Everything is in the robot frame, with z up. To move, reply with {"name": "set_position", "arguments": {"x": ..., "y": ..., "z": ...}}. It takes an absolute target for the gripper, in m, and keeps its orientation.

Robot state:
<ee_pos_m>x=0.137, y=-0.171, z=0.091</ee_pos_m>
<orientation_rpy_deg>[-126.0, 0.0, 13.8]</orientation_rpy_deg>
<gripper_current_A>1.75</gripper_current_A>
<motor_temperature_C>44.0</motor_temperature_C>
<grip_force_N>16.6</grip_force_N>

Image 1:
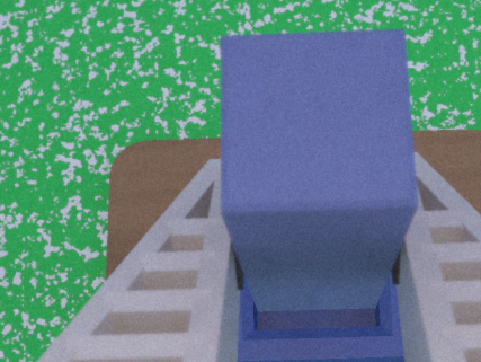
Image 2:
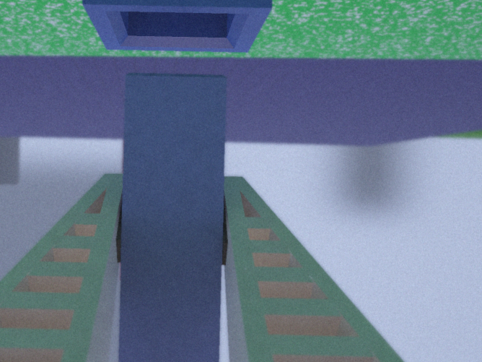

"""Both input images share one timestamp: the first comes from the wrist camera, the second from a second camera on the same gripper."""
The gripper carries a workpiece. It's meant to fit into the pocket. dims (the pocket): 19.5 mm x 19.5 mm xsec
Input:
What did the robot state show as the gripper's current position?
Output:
x=0.137, y=-0.171, z=0.091
